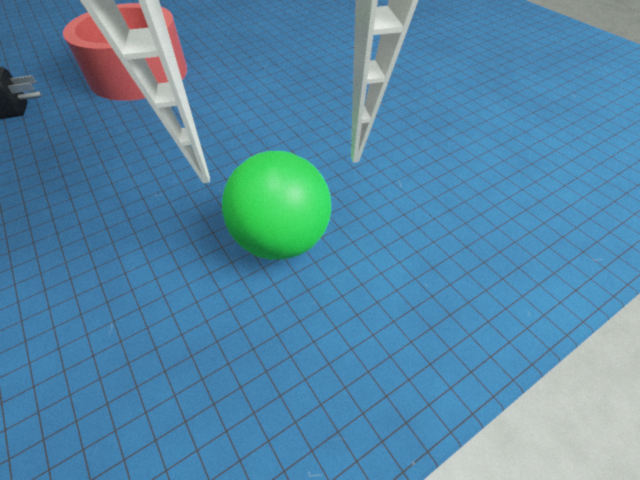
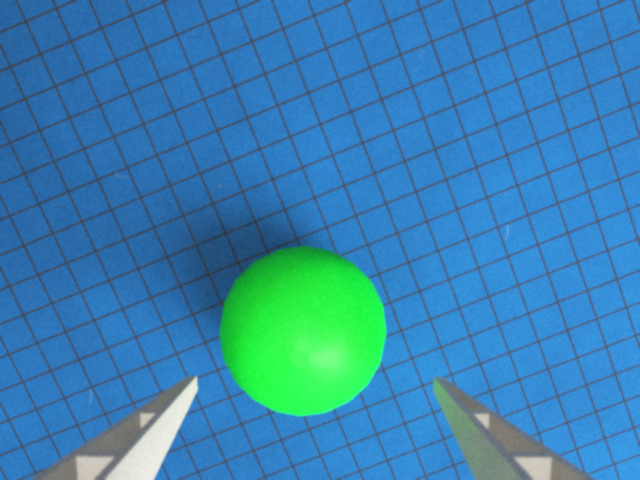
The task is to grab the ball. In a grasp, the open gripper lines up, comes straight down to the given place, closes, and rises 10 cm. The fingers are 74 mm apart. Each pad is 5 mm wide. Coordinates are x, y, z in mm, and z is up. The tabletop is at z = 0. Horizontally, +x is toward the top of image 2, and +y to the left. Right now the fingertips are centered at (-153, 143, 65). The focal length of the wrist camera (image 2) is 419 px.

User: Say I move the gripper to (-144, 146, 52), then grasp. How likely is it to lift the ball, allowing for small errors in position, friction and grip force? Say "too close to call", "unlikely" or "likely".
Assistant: unlikely

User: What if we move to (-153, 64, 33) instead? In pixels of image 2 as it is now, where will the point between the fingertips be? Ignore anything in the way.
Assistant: (518, 346)

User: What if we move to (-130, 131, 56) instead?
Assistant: (353, 305)

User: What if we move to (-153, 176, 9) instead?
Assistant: (242, 327)

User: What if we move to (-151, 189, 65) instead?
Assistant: (168, 379)

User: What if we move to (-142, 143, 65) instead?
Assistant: (315, 349)

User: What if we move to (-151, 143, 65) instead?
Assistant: (315, 377)
